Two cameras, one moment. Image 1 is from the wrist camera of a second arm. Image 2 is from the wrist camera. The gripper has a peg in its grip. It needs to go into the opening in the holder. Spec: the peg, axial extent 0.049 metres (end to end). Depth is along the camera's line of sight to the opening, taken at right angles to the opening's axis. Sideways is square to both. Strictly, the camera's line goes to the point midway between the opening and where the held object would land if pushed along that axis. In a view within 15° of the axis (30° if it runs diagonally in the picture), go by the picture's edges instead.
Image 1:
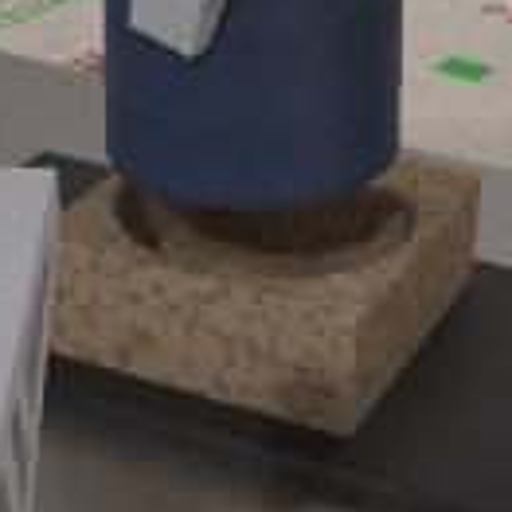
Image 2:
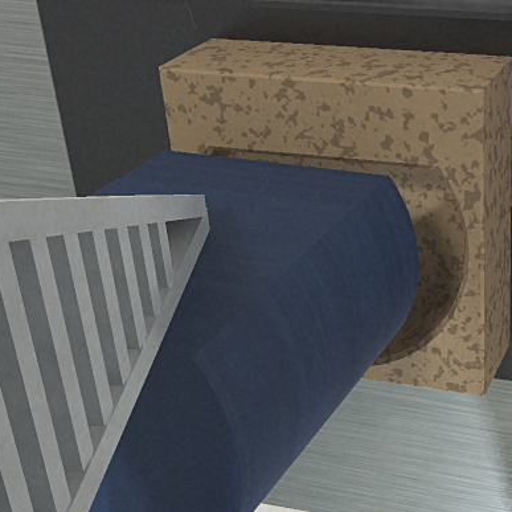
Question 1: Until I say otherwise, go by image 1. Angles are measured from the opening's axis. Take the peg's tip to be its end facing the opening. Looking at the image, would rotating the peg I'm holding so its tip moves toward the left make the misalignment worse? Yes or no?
No
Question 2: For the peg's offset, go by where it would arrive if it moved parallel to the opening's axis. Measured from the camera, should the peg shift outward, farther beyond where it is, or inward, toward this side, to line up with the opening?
Inward
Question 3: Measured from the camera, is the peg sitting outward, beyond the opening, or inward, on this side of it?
Outward
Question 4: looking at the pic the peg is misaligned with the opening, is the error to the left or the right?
to the left
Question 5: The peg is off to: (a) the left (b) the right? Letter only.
a
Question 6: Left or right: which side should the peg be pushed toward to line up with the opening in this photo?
right
